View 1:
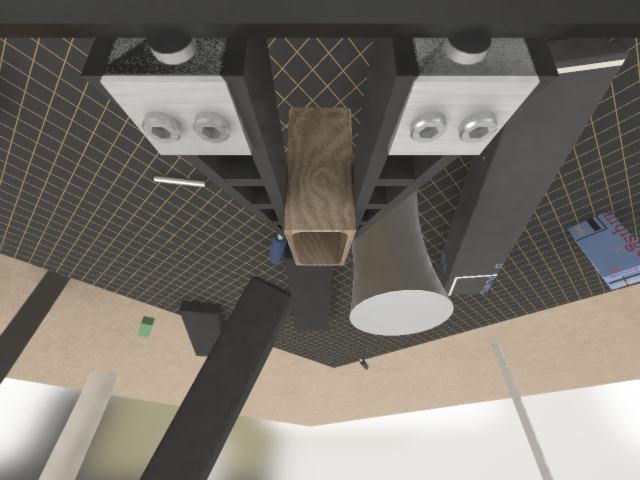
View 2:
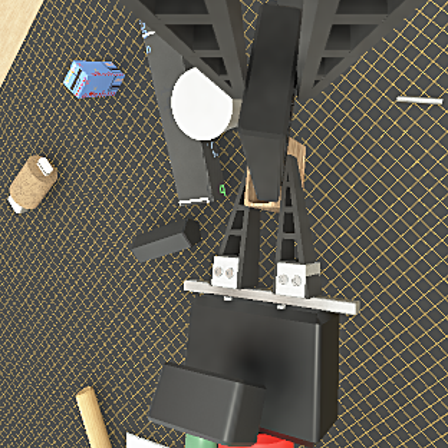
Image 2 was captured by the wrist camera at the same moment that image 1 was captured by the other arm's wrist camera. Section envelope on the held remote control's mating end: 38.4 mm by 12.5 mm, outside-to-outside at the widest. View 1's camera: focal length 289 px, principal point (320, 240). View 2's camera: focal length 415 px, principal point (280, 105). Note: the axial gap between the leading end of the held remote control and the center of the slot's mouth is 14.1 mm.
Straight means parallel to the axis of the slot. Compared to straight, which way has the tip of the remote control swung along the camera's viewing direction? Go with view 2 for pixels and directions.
Away from the camera

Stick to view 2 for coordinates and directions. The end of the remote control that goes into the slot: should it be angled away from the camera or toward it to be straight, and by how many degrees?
Toward the camera, 24°

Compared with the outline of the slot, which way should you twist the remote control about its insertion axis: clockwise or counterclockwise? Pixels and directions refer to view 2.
Twist it counterclockwise.

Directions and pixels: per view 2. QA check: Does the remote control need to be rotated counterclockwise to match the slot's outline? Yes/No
Yes

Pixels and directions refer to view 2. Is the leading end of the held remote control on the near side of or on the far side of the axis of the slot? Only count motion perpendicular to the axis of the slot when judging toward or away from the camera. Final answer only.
Near side

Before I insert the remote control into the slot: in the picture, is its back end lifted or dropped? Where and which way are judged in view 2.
Lifted

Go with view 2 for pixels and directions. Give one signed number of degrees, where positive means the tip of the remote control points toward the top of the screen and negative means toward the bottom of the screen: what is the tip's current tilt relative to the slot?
-10

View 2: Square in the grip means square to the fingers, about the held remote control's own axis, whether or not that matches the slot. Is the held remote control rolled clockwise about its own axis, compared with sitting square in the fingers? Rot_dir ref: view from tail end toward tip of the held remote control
Yes
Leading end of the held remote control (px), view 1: (278, 289)
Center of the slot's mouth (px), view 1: (320, 251)
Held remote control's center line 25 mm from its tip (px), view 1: (241, 361)
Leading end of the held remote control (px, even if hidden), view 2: (272, 167)
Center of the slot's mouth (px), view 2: (262, 167)
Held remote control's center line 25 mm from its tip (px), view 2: (272, 157)
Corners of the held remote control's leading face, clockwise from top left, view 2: (268, 135), (285, 137), (277, 200), (258, 198)
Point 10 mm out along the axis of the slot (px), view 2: (254, 164)
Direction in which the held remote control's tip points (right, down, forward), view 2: [-0.02, 0.34, 0.94]
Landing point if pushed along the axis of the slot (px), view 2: (282, 171)
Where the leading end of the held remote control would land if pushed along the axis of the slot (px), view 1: (280, 249)
